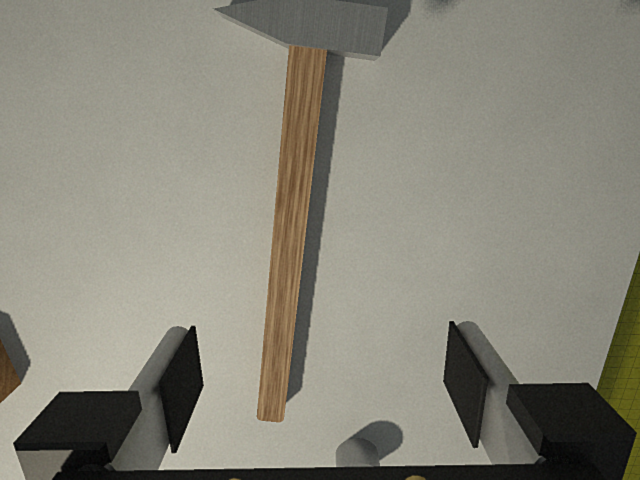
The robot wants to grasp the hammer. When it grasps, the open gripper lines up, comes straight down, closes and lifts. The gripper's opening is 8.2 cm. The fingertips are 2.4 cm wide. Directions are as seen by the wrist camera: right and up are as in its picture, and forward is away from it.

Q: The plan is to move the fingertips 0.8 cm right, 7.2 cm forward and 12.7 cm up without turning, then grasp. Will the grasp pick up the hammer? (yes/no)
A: no

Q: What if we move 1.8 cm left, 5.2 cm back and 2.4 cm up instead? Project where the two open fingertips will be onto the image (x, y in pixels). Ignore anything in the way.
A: [30, 312] and [439, 305]

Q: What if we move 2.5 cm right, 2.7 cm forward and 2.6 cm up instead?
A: [281, 272] and [484, 268]

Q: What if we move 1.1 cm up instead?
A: [200, 322] and [445, 318]

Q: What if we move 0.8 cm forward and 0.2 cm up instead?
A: [206, 343] and [438, 339]

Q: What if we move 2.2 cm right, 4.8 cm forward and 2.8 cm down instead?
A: [281, 387] and [461, 383]

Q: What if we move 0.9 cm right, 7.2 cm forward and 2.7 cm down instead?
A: [259, 366] and [417, 363]

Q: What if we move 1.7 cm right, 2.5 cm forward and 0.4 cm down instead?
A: [261, 348] and [468, 344]

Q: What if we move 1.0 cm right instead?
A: [230, 356] and [475, 351]
